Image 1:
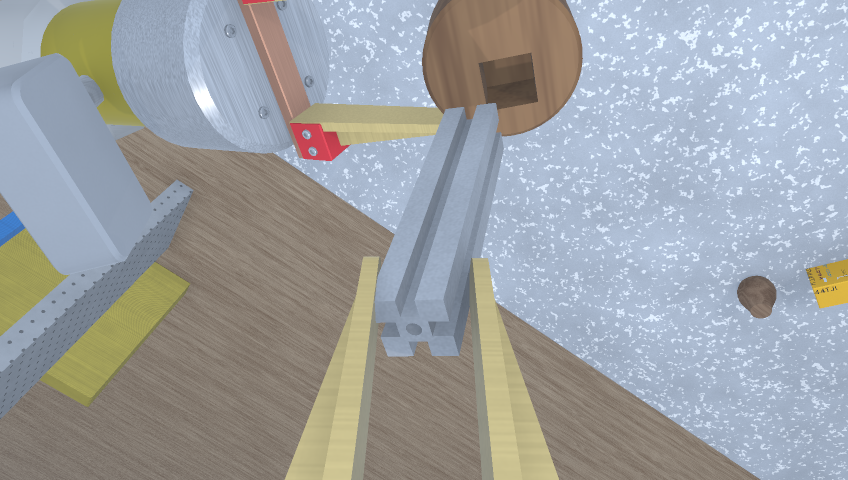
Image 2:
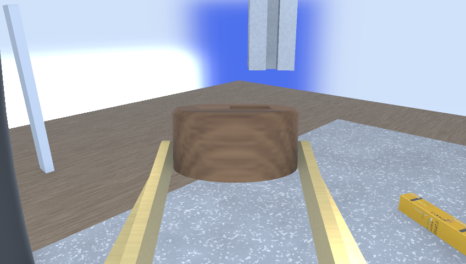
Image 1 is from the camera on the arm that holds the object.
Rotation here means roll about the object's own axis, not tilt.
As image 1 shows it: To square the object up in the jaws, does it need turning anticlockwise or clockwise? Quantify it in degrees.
14 degrees clockwise
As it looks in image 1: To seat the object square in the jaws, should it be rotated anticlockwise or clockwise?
Clockwise
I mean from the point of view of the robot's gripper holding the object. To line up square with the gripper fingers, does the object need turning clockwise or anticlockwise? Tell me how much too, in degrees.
14 degrees clockwise
